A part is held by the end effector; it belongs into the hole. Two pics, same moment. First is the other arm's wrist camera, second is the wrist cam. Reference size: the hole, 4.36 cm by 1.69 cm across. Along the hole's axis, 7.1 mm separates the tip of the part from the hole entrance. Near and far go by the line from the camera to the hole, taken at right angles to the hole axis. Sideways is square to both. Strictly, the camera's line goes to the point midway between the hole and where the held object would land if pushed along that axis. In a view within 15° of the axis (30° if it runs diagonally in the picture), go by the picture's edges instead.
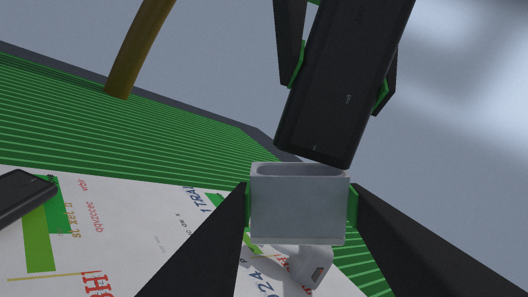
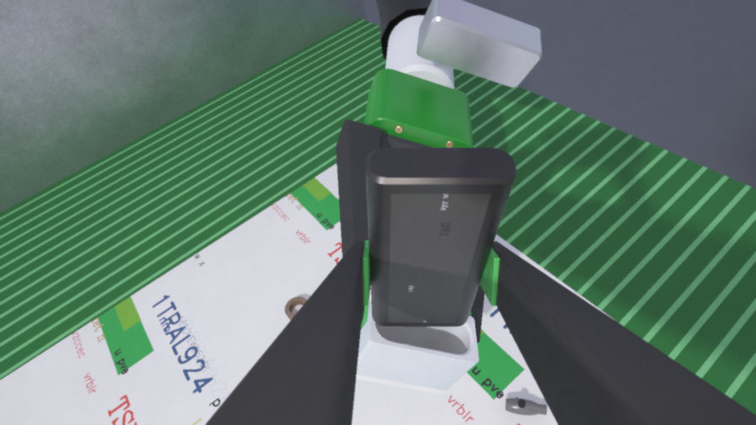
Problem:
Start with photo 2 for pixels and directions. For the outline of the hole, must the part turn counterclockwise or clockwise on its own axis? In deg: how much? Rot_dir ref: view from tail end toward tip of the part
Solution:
3 degrees clockwise
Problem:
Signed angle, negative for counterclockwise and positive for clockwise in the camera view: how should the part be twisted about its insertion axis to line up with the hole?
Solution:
3°
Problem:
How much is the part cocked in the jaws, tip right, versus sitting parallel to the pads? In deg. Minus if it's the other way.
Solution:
0
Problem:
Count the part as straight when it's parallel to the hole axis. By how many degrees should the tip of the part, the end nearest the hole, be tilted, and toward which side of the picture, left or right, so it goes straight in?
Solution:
12° to the left
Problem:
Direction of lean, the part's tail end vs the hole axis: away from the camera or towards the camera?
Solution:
towards
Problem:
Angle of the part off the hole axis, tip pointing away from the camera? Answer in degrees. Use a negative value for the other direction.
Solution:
14
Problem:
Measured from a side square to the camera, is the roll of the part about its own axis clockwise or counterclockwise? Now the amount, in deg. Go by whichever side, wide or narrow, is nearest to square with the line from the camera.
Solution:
10 degrees counterclockwise
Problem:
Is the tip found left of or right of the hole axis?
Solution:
left
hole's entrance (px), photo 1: (298, 168)
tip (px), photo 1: (309, 157)
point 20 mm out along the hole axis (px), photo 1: (299, 131)
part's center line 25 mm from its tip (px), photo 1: (327, 109)
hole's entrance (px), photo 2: (425, 328)
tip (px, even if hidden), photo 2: (419, 312)
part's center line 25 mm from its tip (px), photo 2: (423, 282)
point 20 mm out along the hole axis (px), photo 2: (444, 305)
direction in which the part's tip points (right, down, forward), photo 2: [0.01, 0.63, 0.78]
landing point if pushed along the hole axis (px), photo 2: (413, 320)
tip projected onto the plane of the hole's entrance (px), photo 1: (309, 170)
